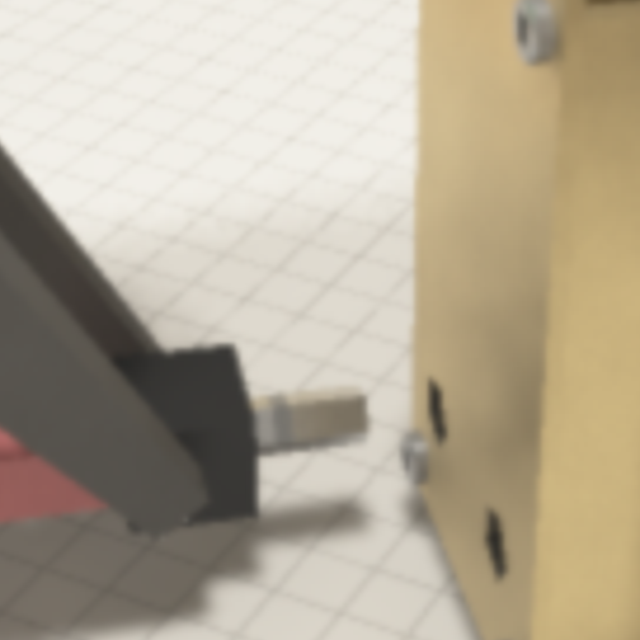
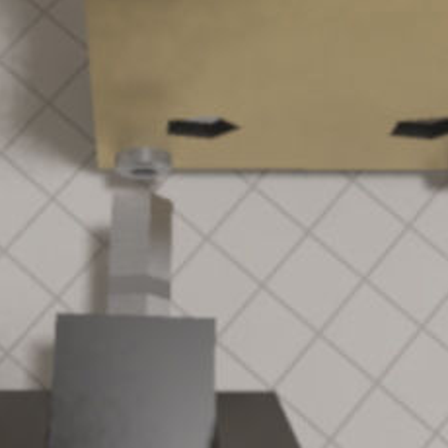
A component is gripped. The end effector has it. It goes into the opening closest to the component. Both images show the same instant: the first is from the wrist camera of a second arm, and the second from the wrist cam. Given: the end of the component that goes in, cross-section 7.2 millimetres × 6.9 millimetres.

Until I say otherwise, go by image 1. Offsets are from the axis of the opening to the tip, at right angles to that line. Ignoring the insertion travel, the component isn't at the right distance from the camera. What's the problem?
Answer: It's too far from the camera.
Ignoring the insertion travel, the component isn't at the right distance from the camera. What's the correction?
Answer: Bring it closer to the camera.
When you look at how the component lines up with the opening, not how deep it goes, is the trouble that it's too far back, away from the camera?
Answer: Yes
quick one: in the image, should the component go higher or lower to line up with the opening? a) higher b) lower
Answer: b
